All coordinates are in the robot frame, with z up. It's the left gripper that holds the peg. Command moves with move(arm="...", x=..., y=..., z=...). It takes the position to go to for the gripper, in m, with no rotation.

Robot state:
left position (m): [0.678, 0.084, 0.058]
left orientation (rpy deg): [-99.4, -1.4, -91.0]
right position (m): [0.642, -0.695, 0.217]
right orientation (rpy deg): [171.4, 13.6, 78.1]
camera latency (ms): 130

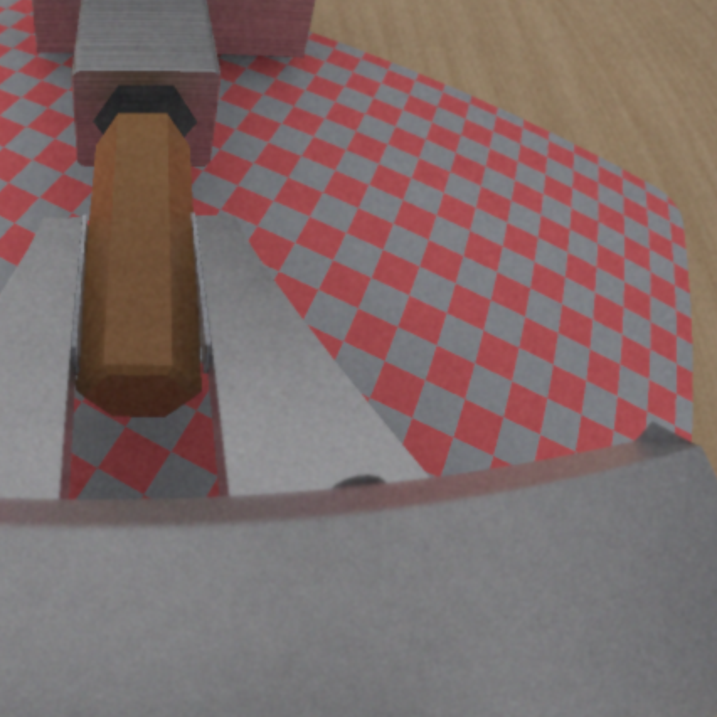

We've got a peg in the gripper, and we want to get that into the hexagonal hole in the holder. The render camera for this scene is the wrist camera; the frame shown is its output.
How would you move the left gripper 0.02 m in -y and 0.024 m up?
move(arm="left", x=0.678, y=0.064, z=0.082)
